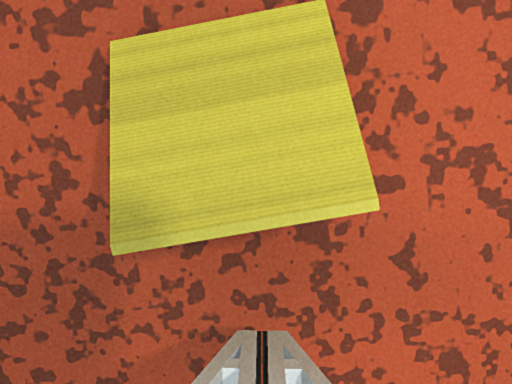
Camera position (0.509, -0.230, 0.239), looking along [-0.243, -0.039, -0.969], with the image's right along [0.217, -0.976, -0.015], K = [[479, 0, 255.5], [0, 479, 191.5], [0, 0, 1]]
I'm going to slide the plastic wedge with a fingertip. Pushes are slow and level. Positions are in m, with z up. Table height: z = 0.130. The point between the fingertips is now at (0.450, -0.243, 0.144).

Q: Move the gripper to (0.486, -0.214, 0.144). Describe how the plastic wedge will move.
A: It slides, and turns clockwise by about 20° (seen from above).
